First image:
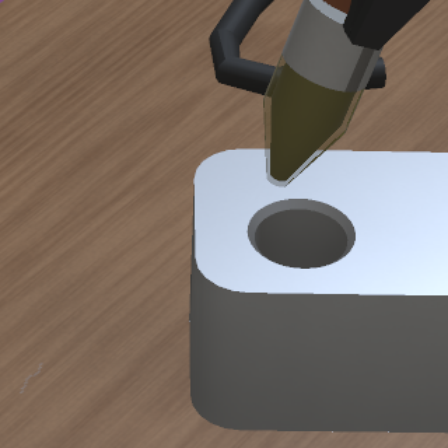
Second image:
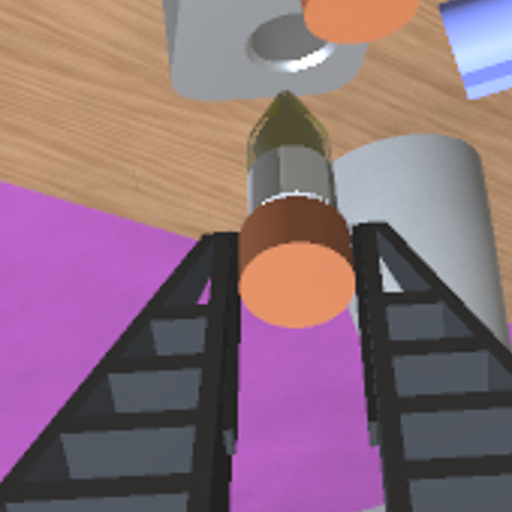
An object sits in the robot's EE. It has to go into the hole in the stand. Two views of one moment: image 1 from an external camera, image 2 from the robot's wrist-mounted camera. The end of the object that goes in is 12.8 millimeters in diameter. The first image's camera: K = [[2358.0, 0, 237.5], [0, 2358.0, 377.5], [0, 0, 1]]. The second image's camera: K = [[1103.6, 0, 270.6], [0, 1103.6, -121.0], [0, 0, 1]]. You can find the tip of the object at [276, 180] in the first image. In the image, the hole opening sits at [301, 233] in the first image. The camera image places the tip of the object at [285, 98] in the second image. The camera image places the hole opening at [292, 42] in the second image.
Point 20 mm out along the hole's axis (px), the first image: [309, 124]
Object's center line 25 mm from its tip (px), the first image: [339, 32]
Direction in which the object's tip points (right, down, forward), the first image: [-0.34, 0.79, 0.52]
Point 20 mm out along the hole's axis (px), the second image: [314, 147]
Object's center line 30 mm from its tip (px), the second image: [294, 232]
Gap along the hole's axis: 8.2 mm
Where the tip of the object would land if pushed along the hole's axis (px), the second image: [277, 57]
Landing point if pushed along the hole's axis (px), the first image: [273, 223]
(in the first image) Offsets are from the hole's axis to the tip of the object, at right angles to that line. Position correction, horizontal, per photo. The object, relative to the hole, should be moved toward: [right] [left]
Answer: Right
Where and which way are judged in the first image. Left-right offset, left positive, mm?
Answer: 4.2 mm
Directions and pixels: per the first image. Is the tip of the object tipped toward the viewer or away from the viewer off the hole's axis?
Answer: Toward
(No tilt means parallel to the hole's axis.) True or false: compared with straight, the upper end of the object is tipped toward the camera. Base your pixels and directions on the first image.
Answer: False
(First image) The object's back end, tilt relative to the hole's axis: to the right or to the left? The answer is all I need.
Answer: Right
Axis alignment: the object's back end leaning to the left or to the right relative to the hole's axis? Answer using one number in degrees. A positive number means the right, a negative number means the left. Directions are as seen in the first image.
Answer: 17
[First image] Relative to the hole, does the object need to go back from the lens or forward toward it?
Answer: Forward toward the lens, 1.6 mm.
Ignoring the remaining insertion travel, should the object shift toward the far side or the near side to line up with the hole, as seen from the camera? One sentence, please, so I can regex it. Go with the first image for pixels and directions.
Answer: It should shift toward the near side.
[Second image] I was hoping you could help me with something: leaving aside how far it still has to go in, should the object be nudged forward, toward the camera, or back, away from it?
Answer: forward
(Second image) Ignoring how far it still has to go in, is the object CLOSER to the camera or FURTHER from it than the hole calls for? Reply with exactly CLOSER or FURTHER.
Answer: FURTHER
